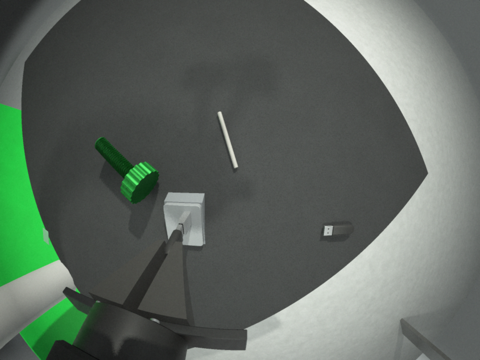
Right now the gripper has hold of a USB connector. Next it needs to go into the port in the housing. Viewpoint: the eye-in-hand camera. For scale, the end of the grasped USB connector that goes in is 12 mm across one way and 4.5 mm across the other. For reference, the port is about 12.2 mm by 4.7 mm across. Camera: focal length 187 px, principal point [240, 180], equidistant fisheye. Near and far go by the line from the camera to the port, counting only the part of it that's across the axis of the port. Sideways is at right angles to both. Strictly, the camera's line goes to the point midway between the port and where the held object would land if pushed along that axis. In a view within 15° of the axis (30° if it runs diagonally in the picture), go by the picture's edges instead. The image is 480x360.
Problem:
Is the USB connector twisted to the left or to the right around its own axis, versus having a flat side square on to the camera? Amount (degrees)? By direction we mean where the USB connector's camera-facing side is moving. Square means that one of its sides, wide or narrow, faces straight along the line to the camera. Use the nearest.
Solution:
Left, 28 degrees

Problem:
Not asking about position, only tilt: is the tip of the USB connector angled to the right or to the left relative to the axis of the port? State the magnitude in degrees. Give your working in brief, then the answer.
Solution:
Tip at [180, 229]
20 mm back along its center line: [175, 240]
If it were straight, that would be at [174, 240]
The difference has a component of 1.1 px to the right
At about 1.12 px/mm, that's 1.1 / 1.12 = 1.0 mm
Its tail end leans asin(1.0 / 20) = 3° that way, so its tip points to the left
=> Left, 3 degrees

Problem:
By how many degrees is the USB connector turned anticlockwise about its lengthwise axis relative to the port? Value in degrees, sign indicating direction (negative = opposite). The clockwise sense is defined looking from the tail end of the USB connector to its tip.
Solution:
0

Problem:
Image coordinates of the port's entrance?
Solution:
[181, 228]

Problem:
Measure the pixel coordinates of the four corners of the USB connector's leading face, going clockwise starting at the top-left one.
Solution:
[177, 224], [182, 224], [183, 235], [179, 234]

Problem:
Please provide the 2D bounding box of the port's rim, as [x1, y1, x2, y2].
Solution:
[178, 223, 184, 234]

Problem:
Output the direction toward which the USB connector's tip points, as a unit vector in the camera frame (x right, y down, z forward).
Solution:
[-0.06, -0.25, 0.97]

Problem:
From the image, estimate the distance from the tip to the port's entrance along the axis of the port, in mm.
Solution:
2.1 mm

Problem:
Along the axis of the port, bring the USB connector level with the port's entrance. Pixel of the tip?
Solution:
[181, 228]

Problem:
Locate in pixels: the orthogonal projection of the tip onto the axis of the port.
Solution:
[180, 229]
